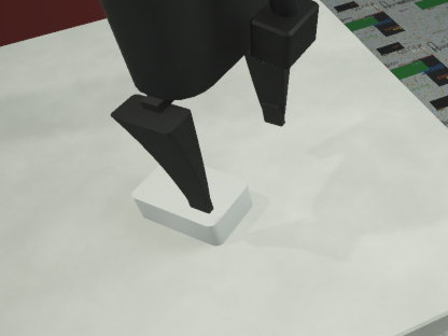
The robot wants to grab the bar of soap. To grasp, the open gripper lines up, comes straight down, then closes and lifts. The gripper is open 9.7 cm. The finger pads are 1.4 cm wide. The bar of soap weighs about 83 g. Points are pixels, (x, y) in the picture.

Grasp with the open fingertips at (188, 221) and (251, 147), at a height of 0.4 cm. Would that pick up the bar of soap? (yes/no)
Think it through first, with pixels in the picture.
Way in: a finger hits the bar of soap at (184, 212).
Answer: no
